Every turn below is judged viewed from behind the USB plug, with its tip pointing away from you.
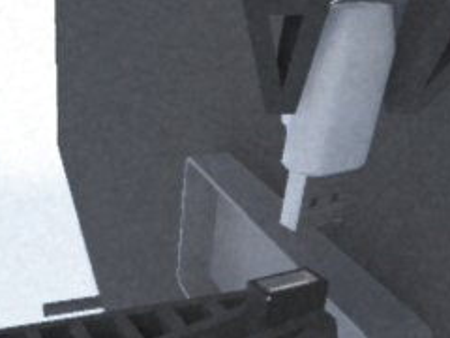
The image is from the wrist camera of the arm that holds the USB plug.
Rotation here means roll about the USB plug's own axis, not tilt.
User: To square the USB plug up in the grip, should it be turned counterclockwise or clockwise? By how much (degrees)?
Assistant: 26.7° clockwise

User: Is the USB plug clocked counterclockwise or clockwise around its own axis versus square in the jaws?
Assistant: counterclockwise
